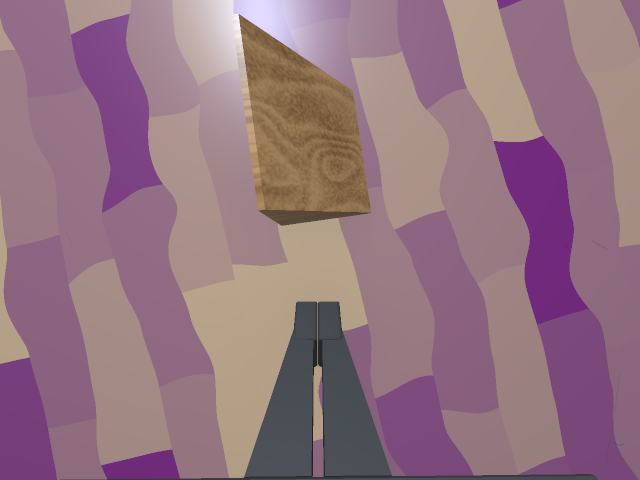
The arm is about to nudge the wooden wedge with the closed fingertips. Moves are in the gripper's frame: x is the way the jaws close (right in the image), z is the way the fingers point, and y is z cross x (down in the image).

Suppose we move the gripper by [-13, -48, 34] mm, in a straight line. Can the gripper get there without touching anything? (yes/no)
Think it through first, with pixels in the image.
Path of the gripper's tip: [317, 315] to [286, 179]
Height above the table: 9 mm to 9 mm
After 34 mm, a finger hits the wooden wedge at [279, 221].
Answer: no

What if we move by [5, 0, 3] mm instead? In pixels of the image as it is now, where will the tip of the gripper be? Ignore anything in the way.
[328, 309]

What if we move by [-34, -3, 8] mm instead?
[242, 298]

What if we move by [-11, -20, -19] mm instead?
[282, 318]

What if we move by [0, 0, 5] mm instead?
[318, 306]

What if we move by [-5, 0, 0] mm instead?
[305, 315]
